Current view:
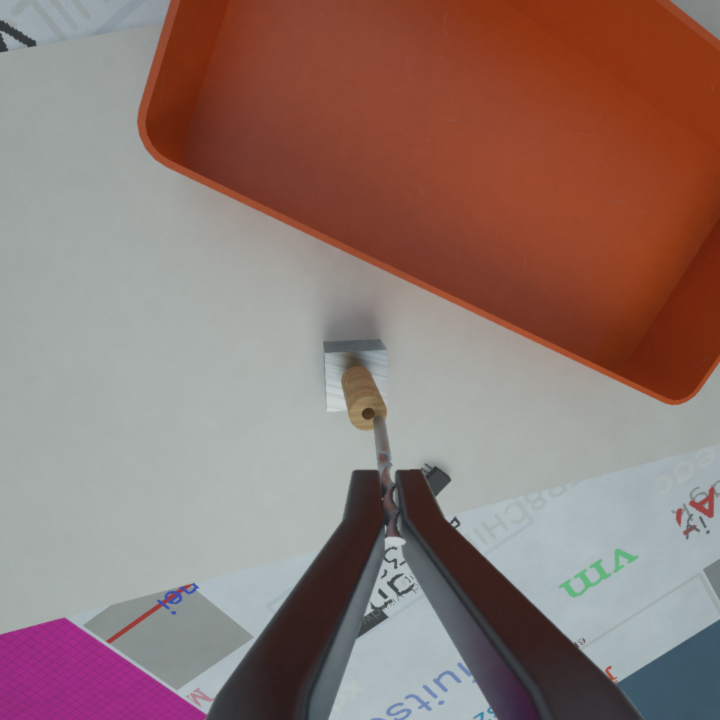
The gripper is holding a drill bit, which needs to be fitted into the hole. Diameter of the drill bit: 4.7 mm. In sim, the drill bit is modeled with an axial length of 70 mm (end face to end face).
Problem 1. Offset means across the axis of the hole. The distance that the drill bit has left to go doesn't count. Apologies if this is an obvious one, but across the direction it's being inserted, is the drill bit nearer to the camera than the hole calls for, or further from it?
further
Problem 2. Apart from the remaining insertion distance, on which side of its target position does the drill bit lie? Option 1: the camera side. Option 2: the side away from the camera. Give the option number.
2
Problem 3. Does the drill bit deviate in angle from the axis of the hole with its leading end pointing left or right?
Right
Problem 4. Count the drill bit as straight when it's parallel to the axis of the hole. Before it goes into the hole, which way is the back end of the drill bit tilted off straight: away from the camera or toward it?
The back end is tilted 6° toward the camera.
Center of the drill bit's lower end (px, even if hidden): (379, 420)
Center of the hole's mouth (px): (368, 413)
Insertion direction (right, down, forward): [-0.13, -0.30, 0.95]
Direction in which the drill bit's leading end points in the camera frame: [-0.01, -0.24, 0.97]
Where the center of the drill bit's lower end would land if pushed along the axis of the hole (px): (378, 418)
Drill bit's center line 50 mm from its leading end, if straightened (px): (410, 500)
